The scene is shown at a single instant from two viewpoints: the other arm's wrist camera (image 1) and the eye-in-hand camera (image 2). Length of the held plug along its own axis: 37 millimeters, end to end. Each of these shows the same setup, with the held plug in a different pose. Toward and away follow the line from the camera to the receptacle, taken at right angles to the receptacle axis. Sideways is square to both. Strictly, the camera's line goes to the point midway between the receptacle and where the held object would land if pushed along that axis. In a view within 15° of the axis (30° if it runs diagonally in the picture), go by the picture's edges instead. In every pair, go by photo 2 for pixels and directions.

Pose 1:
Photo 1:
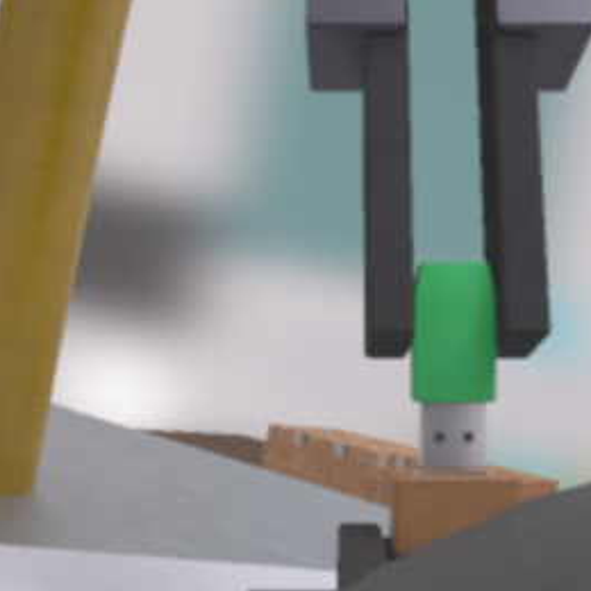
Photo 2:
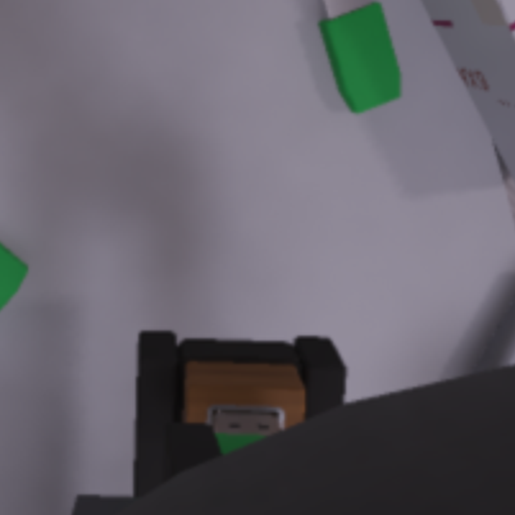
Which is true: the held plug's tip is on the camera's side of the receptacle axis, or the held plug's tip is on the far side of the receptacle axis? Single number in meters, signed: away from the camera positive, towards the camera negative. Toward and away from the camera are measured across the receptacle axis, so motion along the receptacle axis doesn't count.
0.0000
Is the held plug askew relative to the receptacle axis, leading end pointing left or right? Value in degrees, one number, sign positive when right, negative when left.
0
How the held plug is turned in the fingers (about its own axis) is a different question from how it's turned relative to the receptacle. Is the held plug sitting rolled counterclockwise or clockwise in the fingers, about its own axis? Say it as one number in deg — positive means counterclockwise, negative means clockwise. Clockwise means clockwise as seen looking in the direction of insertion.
0
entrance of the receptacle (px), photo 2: x=245, y=423
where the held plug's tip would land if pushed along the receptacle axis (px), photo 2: x=245, y=423
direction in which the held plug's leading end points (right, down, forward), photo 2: [0.04, -0.20, 0.98]

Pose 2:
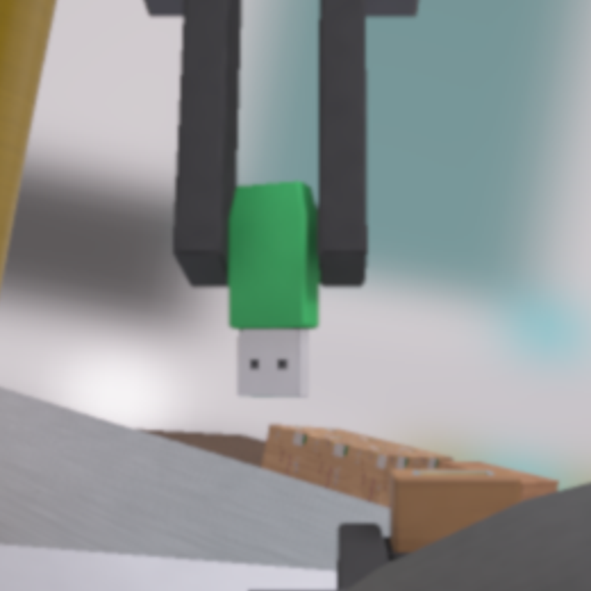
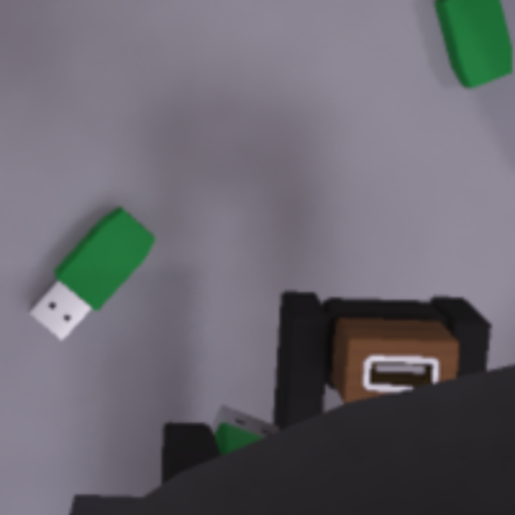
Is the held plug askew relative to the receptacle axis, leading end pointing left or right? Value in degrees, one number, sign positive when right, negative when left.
0
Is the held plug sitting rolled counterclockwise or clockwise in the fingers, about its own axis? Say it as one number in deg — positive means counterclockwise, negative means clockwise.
-21
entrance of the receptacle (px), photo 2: x=401, y=374
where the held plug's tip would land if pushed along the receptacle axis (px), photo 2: x=239, y=397
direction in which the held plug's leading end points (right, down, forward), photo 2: [0.04, -0.20, 0.98]
